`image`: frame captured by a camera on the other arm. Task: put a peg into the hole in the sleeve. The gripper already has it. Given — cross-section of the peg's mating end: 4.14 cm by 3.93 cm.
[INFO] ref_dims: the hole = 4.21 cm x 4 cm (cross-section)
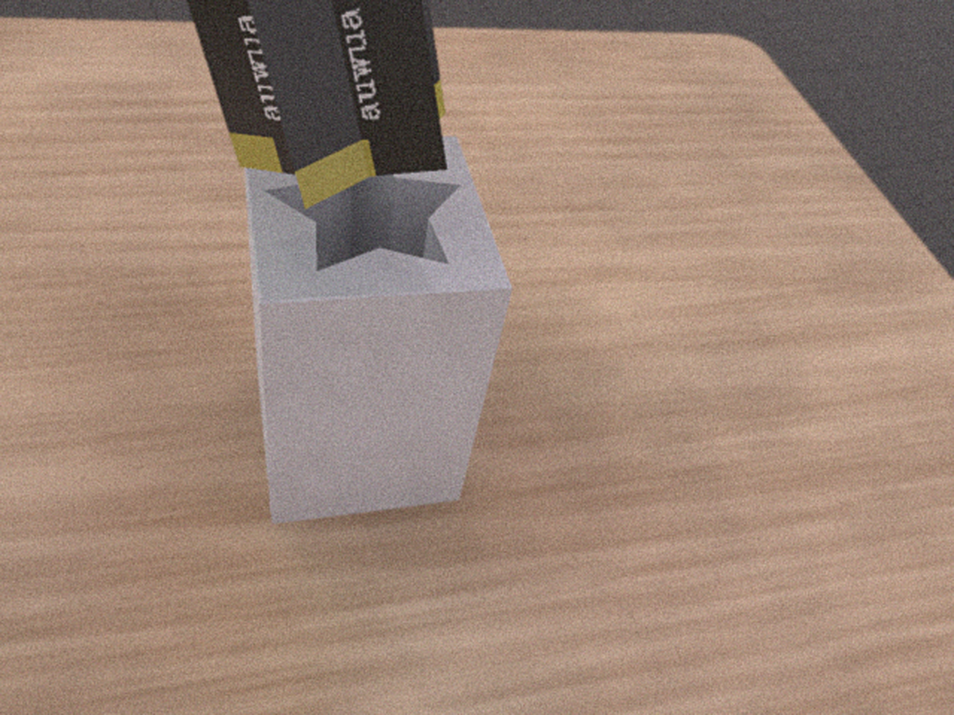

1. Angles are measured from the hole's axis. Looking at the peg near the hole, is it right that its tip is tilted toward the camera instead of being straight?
Yes

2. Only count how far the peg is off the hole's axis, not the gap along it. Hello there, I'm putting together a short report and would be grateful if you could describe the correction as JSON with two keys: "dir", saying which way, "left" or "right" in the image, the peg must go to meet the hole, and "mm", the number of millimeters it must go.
{"dir": "right", "mm": 3.9}

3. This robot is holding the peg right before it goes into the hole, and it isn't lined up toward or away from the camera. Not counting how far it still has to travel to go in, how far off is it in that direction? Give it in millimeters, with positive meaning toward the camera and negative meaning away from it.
+5.1 mm

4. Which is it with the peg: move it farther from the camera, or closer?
Move it farther from the camera, 5.1 mm.

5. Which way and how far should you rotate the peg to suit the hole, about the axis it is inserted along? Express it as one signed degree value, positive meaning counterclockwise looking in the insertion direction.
-7°

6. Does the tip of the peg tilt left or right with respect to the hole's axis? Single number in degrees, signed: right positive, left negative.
15

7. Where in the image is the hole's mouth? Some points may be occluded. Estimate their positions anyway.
(370,208)

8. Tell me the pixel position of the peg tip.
(353,152)

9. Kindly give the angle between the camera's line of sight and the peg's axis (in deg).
67°

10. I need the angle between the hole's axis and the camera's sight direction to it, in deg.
51°

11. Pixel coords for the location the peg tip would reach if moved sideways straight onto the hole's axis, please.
(375,138)

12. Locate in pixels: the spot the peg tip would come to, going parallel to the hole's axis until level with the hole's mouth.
(350,222)
